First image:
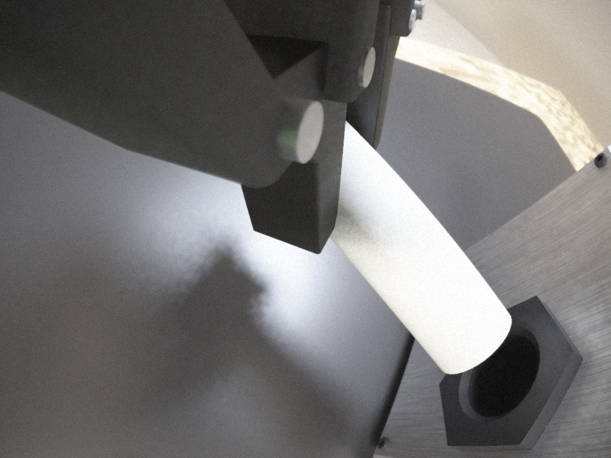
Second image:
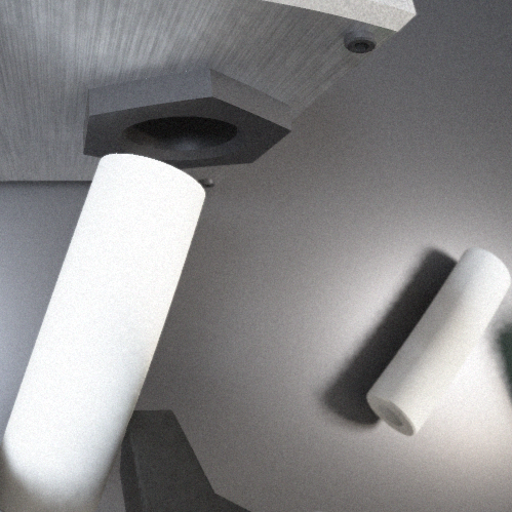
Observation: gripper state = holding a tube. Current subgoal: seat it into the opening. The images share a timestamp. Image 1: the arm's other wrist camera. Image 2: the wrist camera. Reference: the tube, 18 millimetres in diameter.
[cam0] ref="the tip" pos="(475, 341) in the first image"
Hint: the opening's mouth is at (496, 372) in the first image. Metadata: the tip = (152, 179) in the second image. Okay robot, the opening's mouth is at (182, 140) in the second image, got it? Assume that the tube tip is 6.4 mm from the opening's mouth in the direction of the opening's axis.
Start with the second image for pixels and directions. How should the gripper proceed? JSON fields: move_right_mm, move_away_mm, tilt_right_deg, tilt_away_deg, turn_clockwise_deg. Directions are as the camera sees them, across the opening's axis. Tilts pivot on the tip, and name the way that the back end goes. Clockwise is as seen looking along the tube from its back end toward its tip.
{"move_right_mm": 5.1, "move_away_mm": -0.8, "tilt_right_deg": 18, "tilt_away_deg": 5, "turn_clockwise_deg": 0}
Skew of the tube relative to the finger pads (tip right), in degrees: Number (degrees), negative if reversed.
19
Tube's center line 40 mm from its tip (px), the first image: (350, 191)
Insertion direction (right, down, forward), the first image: [0.83, 0.55, 0.05]
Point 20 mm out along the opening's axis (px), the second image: (186, 261)
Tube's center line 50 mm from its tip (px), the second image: (50, 472)
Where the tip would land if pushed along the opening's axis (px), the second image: (150, 143)
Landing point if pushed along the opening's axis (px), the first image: (493, 353)
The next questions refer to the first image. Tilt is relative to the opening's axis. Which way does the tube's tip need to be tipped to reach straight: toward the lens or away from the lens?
Away from the lens, by 10°.
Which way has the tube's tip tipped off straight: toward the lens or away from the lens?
Toward the lens, by 10°.
